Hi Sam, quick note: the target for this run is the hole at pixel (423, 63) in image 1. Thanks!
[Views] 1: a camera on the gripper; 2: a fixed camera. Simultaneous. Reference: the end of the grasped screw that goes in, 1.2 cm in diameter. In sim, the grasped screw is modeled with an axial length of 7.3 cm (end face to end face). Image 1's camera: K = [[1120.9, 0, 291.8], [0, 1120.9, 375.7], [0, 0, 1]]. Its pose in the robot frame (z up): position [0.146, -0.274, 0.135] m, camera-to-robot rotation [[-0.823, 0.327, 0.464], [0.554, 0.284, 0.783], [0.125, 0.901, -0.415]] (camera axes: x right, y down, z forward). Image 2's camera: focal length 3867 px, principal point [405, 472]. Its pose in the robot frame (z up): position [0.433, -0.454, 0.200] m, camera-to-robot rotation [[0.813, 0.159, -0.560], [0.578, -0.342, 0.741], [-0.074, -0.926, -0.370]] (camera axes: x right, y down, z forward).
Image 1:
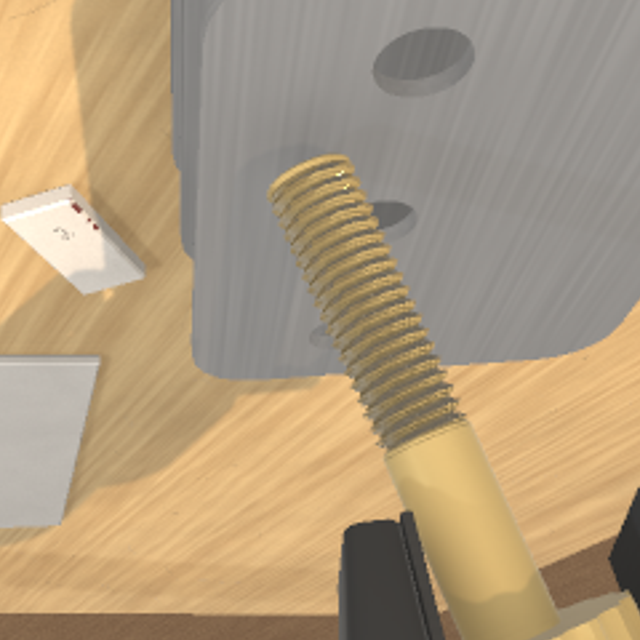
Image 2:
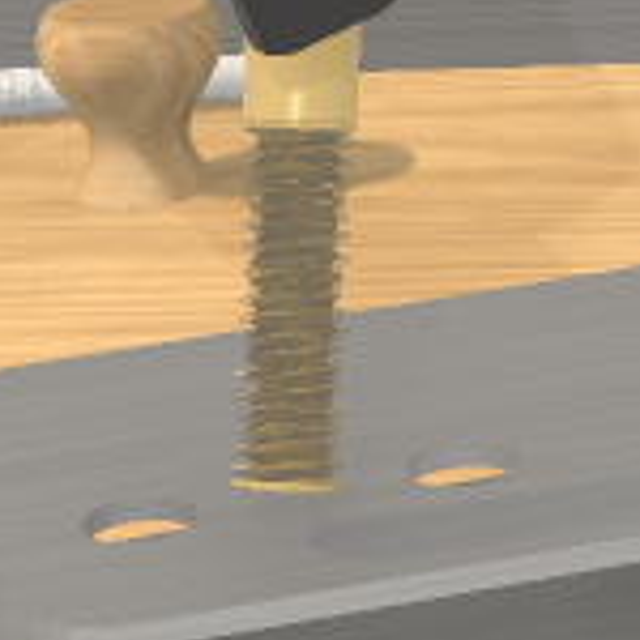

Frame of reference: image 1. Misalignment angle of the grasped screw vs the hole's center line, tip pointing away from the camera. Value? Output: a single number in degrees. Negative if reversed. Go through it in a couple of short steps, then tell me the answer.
If it were straight, the grasped screw would be seen about 56° from end-on
It's seen about 71° from end-on
Its back end leans 71 - 56 = 15° further from the camera, so its tip points nearer to the camera
Answer: -15
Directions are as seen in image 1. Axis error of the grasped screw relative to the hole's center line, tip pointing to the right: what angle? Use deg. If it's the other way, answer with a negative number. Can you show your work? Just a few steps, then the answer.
Tip at [307, 175]
50 mm back along its center line: [470, 539]
If it were straight, that would be at [367, 554]
The difference has a component of 102.3 px to the right
At about 8.76 px/mm, that's 102.3 / 8.76 = 11.7 mm
Its back end leans asin(11.7 / 50) = 14° that way, so its tip points to the left
Answer: -14
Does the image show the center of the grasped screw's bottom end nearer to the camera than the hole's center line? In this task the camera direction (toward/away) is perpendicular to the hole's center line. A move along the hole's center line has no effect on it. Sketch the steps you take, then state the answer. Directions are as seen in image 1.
Image 1: tip at [307, 175], hole at [423, 63]
Image 2: tip at [288, 489], hole at [139, 519]
Let g be the gap along the axis, d the offset away from image 1's camera, and s the offset to the right in image 1
s ≈ -16.7 mm
In image 1 it looks 9.8 mm out along the axis: 0.78 g + 0.62 d + 0.05 s = 9.8
In image 2 it looks 15.4 mm across the axis (right is positive): 0.91 d - 0.42 s = 15.4
Solving: g = 6.3 mm, d = 9.2 mm
Answer: no
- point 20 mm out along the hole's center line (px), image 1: [454, 202]
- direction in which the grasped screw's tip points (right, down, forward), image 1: [-0.39, -0.90, 0.18]
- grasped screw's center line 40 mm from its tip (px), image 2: [301, 98]
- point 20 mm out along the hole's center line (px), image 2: [120, 341]
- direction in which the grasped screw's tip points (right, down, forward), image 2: [-0.03, 1.00, 0.04]
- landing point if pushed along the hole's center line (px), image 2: [293, 544]
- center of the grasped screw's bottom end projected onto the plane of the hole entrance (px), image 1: [301, 137]
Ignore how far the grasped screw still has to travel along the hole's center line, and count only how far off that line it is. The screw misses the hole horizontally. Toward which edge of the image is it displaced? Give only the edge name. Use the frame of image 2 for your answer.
right
